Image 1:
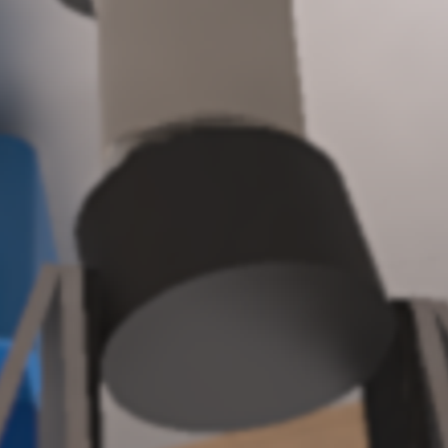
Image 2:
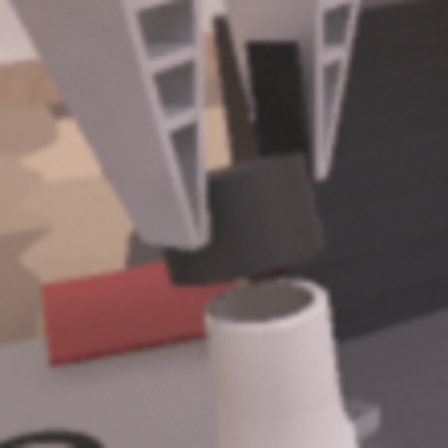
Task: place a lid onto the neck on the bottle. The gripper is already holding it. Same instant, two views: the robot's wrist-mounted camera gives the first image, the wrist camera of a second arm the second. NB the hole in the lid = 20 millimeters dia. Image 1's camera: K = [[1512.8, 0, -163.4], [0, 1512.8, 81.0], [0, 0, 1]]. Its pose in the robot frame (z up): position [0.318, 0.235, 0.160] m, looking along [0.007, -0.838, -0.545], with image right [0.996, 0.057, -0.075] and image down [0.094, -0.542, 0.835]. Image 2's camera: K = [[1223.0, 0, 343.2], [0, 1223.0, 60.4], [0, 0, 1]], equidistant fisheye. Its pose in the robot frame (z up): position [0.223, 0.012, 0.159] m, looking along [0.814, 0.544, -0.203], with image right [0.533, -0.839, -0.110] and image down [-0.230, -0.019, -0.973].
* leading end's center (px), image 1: (207, 216)
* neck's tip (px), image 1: (203, 169)
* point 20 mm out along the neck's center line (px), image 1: (217, 378)
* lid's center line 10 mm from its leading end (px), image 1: (234, 309)
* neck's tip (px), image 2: (264, 302)
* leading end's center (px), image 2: (247, 266)
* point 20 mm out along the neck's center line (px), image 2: (247, 174)
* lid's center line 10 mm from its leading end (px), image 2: (231, 200)
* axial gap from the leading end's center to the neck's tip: 6 mm
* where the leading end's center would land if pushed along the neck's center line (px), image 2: (252, 301)
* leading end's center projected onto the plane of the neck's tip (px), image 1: (204, 159)

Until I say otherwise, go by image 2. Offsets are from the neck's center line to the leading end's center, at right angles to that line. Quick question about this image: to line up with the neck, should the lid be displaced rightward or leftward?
It should be displaced rightward.

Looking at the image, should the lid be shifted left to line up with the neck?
No

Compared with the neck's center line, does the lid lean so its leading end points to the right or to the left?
right

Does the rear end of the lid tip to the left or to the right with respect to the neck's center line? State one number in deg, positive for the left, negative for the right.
6

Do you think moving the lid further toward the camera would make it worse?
No

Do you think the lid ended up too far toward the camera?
No

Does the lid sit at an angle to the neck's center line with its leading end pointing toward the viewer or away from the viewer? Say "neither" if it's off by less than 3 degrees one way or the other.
toward

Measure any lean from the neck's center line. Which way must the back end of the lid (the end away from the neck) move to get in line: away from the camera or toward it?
Toward it

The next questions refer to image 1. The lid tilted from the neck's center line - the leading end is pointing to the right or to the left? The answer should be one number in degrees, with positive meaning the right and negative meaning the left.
-9

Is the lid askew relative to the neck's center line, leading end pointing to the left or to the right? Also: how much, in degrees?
9 degrees left
